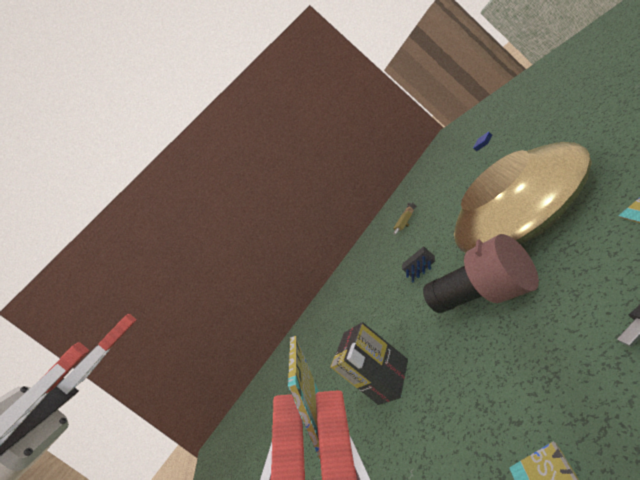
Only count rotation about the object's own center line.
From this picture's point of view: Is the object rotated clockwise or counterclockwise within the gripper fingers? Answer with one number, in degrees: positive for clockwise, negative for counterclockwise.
-18
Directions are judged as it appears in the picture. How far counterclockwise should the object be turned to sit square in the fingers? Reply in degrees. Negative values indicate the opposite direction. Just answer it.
-18
